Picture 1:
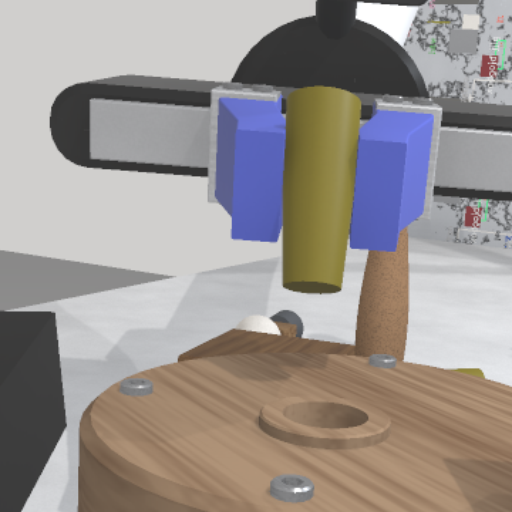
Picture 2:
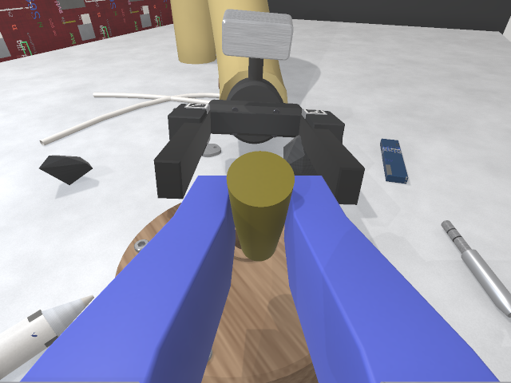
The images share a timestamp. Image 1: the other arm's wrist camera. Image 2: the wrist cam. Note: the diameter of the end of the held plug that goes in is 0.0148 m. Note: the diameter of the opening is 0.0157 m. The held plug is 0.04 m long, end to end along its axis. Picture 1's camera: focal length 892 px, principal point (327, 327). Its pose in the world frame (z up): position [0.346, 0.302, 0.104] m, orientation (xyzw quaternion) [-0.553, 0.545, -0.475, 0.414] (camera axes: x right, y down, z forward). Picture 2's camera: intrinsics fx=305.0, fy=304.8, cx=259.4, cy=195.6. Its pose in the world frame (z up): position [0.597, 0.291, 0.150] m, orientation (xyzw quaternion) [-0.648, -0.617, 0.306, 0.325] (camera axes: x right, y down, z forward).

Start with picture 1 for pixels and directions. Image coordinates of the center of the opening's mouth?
(325, 414)
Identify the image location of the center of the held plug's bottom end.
(312, 287)
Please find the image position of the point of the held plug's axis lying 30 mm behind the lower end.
(321, 146)
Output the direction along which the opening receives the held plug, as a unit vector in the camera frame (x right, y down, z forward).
[-0.07, 0.98, 0.21]
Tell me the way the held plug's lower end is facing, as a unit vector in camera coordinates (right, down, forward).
[-0.06, 0.98, -0.17]
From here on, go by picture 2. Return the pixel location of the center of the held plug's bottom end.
(258, 244)
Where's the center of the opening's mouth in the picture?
(248, 237)
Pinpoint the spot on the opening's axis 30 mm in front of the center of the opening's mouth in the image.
(247, 180)
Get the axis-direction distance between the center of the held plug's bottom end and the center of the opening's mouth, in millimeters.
19 mm
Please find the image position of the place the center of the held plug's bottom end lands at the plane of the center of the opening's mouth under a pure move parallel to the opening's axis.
(258, 280)
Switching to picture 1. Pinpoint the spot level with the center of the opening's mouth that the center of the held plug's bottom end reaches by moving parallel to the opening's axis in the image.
(305, 379)
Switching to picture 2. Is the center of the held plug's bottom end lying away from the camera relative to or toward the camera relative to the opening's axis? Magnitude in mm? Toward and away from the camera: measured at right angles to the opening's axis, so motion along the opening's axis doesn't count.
toward, 23 mm
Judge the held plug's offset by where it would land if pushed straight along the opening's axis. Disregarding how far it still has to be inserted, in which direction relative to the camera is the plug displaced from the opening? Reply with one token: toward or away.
toward
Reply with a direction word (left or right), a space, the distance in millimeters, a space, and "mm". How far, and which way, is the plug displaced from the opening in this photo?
right 4 mm
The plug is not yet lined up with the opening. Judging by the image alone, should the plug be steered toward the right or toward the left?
Toward the left
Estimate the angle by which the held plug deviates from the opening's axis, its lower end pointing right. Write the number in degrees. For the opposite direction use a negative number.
0
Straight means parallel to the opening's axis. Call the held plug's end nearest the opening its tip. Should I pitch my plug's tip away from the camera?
No.
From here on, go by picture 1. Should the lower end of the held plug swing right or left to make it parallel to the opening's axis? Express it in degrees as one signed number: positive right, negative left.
-1
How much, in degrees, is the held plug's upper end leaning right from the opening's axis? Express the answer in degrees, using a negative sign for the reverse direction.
-1
